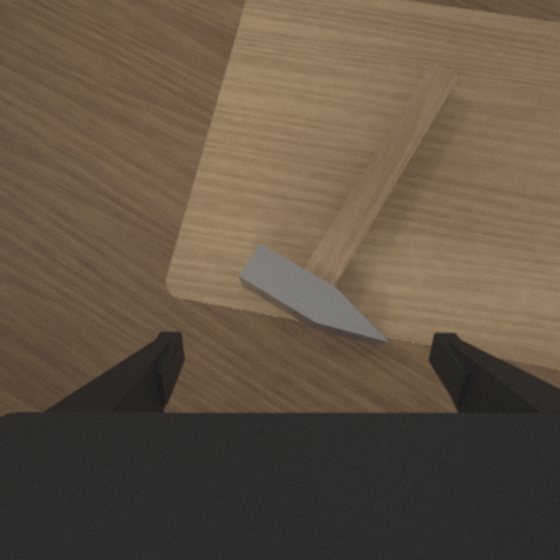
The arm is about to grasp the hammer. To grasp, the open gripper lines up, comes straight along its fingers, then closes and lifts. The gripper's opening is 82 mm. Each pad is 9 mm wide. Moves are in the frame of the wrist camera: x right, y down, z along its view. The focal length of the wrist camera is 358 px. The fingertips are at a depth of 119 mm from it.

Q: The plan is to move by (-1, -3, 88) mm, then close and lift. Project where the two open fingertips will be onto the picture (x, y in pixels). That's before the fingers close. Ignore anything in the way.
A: (223, 313) and (364, 314)

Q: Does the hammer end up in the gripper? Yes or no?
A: No
